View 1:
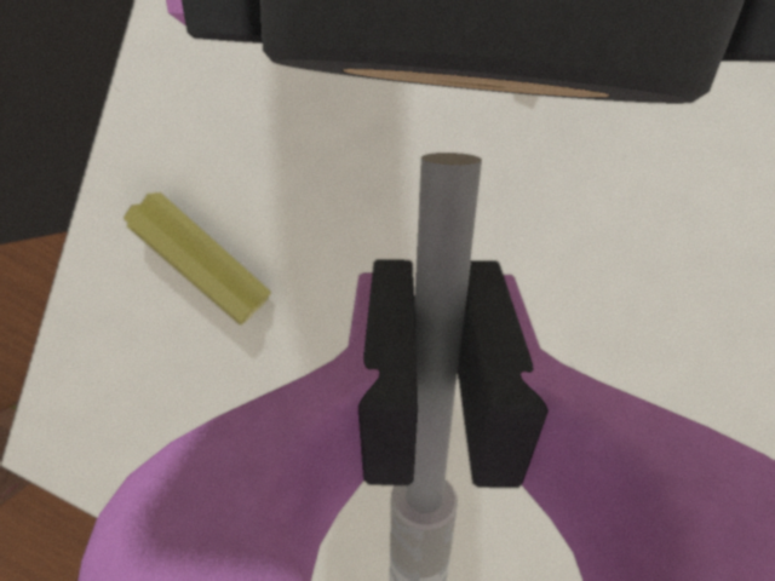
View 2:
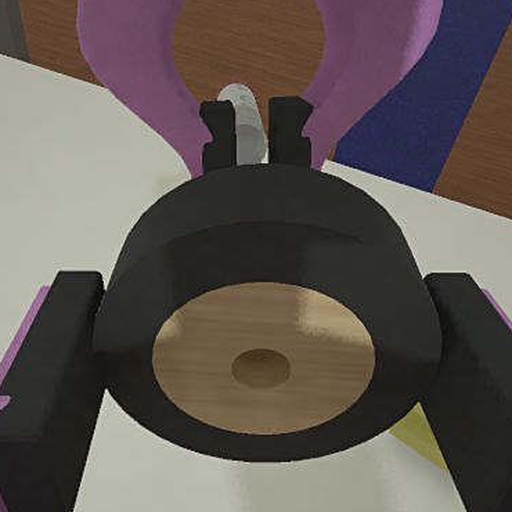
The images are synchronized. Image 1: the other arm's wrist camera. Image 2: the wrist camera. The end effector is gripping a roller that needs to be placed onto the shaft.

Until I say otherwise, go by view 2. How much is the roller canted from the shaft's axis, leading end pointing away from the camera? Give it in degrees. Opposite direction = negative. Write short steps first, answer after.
If it were straight, the roller would be seen about 35° from end-on
It's seen about 39° from end-on
Its tail end leans 39 - 35 = 4° farther from the camera, so its leading end points closer to the camera
Answer: -4
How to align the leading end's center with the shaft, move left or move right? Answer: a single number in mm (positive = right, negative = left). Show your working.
Leading end at (260, 300), shaft at (265, 273)
Gap along the axis ≈ 7.9 mm
Pushed straight on, it lands at (256, 272)
Its miss has a component of 8.9 px left
Scale that way ≈ 6.16 px/mm
Offset = 8.9 / 6.16 = 1.4 mm
Answer: 1.4
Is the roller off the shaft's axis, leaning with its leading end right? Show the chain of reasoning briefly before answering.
Leading end at (260, 300)
10 mm back along its center line: (260, 346)
If it were straight, that would be at (266, 342)
The difference has a component of 6.6 px left
At about 7.44 px/mm, that's 6.6 / 7.44 = 0.9 mm
Its tail end leans asin(0.9 / 10) = 5° that way, so its leading end points right
Answer: Yes
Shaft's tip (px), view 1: (451, 158)
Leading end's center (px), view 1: (471, 84)
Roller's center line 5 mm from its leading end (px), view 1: (479, 30)
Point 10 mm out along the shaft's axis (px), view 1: (459, 61)
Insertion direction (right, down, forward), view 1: [-0.01, 0.86, 0.51]
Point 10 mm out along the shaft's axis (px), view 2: (271, 309)
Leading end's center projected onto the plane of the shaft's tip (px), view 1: (464, 159)
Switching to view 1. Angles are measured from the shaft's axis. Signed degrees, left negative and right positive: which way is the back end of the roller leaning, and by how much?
+4°
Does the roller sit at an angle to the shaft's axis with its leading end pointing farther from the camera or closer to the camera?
Closer
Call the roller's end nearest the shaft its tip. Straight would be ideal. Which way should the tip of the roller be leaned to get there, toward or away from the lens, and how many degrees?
Away from the lens, 5°
